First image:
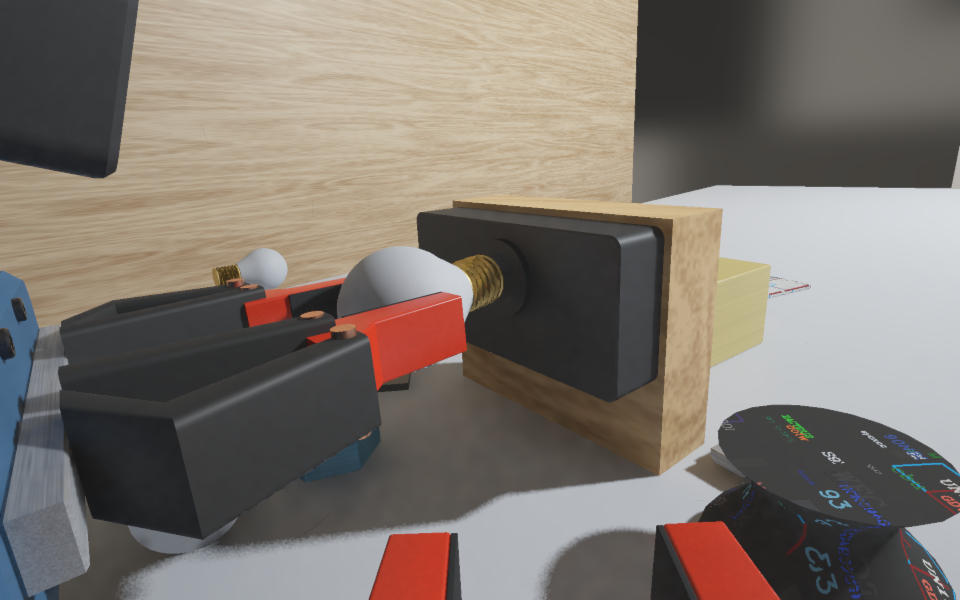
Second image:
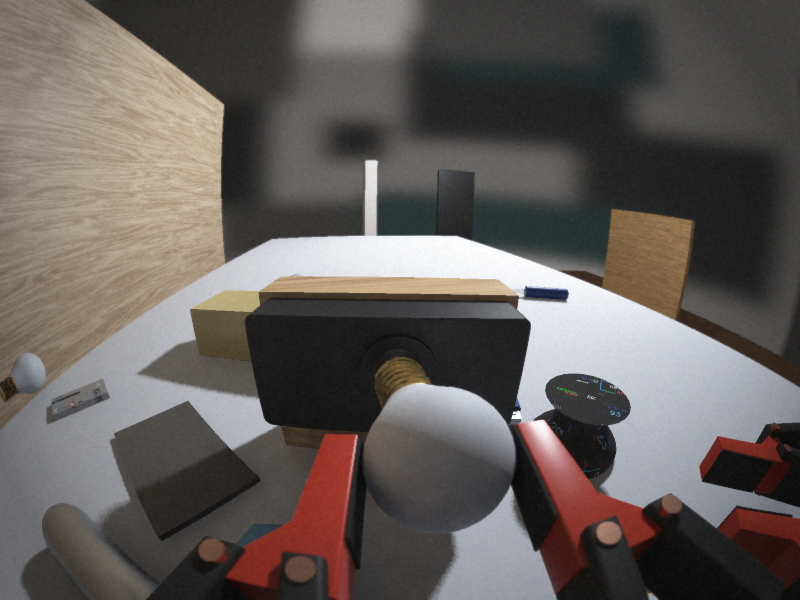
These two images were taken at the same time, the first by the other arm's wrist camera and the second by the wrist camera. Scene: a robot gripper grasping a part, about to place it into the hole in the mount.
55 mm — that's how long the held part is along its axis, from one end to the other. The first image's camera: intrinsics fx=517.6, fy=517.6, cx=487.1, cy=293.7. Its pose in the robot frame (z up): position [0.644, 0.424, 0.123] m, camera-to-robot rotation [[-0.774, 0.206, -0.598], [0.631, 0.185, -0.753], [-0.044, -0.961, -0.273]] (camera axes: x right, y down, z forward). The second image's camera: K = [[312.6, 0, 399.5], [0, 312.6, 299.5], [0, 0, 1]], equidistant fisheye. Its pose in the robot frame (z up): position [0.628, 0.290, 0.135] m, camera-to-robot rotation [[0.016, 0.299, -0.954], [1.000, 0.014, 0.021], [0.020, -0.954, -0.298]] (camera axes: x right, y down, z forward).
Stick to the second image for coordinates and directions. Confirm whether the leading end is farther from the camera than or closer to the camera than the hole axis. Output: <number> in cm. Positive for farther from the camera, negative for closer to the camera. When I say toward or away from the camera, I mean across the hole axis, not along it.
-0.12
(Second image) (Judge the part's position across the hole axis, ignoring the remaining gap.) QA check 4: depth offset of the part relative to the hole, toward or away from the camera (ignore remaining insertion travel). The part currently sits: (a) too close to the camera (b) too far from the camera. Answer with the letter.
a
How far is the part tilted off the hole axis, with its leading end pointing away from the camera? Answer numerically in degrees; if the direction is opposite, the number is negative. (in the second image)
-1
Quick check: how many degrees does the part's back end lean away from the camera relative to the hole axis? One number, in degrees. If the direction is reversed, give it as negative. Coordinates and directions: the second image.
1
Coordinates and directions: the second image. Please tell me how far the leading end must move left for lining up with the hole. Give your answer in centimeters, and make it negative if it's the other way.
0.00
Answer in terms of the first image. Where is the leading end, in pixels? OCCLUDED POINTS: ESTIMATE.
[484, 278]
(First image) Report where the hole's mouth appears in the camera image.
[499, 278]
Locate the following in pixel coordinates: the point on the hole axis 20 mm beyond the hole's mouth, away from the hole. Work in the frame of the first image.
[451, 290]
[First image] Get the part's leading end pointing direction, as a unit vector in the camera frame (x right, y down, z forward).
[0.60, -0.25, 0.76]
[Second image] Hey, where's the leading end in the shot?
[398, 378]
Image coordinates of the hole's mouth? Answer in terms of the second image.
[398, 371]
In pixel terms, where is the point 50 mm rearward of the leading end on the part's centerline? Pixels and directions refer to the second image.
[459, 498]
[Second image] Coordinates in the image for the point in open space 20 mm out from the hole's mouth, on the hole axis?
[399, 405]
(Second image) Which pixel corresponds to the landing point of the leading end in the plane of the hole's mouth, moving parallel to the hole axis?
[398, 368]
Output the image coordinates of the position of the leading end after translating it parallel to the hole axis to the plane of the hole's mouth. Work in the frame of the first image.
[499, 275]
